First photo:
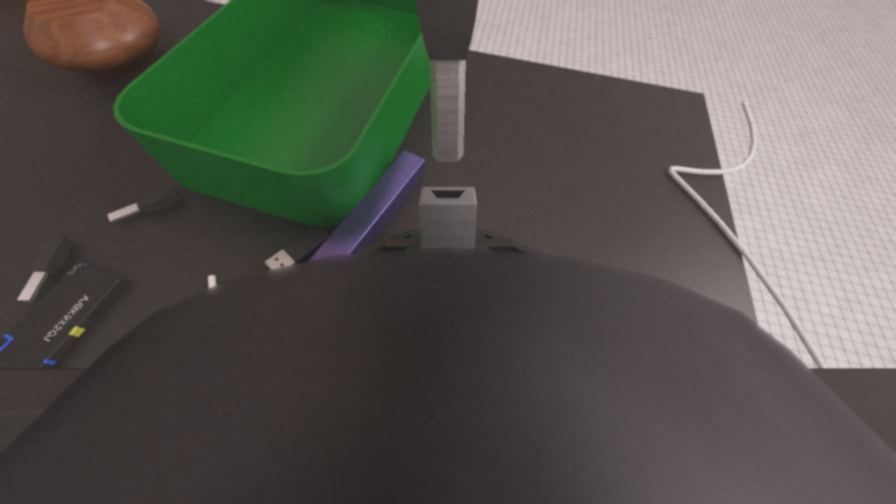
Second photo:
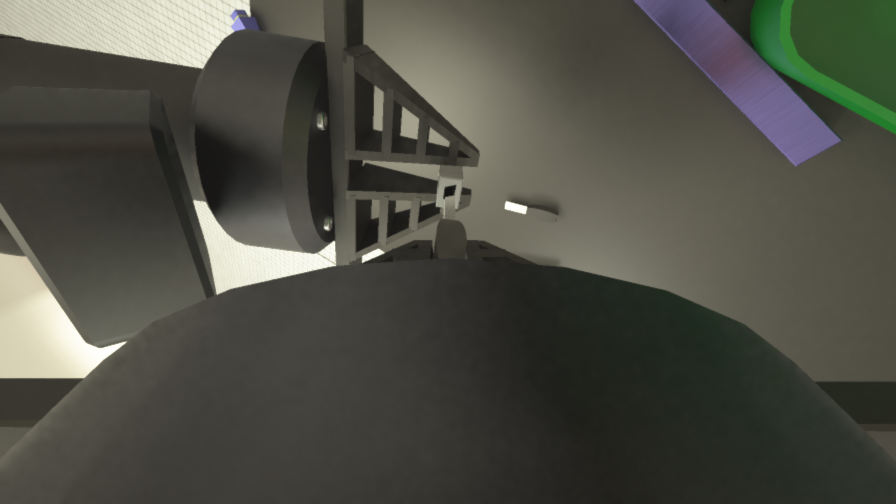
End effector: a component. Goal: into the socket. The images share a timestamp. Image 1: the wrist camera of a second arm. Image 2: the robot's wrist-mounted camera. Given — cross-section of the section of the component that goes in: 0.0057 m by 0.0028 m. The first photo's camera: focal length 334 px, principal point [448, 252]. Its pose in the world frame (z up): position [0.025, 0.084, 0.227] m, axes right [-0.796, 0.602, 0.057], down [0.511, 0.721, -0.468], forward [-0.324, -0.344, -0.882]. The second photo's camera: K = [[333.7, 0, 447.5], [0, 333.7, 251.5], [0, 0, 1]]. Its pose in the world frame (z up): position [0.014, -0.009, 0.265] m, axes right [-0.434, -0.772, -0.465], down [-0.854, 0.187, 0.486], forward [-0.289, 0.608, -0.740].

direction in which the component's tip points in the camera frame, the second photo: [0.00, -0.56, 0.83]
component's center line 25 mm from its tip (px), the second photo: [448, 247]

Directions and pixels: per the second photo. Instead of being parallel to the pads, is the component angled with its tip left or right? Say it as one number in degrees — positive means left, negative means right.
0
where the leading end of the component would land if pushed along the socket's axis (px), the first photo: [447, 194]
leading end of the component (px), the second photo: [448, 202]
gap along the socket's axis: 7 mm
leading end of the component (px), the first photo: [447, 158]
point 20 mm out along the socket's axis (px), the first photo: [447, 78]

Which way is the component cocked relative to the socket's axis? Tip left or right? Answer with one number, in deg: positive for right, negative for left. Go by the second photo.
0
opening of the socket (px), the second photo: [449, 193]
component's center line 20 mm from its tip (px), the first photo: [447, 25]
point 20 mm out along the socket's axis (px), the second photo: [449, 223]

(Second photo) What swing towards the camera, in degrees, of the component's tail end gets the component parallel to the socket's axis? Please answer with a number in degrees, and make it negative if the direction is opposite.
0

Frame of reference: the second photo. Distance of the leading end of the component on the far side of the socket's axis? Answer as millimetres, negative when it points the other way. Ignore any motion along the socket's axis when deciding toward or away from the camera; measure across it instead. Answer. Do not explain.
0

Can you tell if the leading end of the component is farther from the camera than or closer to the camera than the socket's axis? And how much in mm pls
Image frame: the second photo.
0 mm
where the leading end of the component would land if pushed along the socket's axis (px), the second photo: [448, 193]
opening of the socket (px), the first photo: [447, 194]
